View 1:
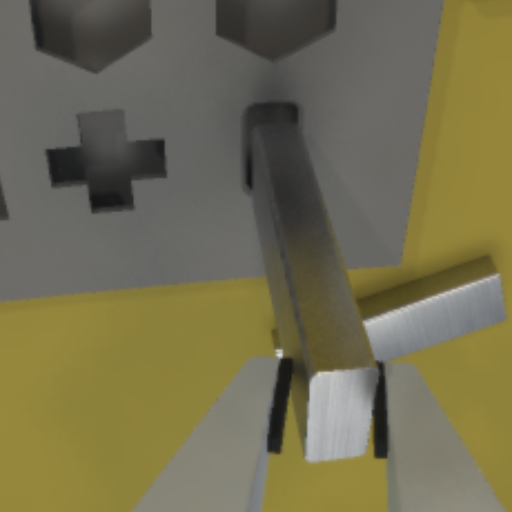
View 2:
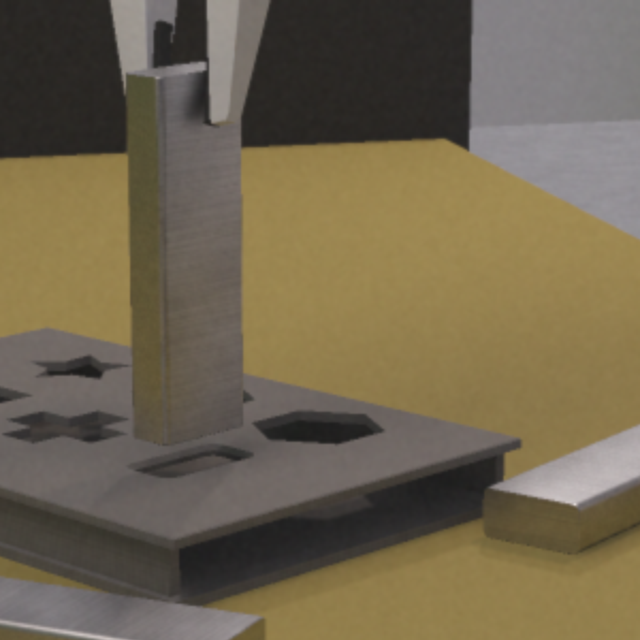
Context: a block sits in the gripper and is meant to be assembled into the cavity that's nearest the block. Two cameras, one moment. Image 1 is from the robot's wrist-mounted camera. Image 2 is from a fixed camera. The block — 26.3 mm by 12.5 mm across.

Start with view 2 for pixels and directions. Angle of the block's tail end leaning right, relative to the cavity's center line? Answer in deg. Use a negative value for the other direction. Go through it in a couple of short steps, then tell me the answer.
Leading end at (188, 431)
50 mm back along its center line: (185, 221)
If it were straight, that would be at (186, 221)
The difference has a component of 0.6 px left
At about 4.33 px/mm, that's 0.6 / 4.33 = 0.1 mm
Its tail end leans asin(0.1 / 50) = 0° that way
Final answer: 0
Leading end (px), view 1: (275, 166)
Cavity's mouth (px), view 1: (272, 150)
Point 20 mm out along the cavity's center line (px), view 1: (282, 191)
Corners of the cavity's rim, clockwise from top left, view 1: (246, 107), (299, 104), (295, 191), (246, 194)
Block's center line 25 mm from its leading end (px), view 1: (289, 222)
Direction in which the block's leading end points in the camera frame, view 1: [-0.22, -0.70, 0.68]
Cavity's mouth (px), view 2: (191, 460)
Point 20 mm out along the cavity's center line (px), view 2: (190, 378)
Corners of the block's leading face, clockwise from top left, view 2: (129, 437), (210, 416), (246, 425), (166, 446)
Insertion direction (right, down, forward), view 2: [0.01, 0.95, 0.32]
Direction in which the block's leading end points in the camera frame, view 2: [0.02, 0.95, 0.32]
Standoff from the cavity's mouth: 7.3 mm
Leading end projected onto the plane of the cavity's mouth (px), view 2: (189, 461)
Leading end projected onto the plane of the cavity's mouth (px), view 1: (272, 152)

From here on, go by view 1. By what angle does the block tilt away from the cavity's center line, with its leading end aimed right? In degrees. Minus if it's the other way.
0
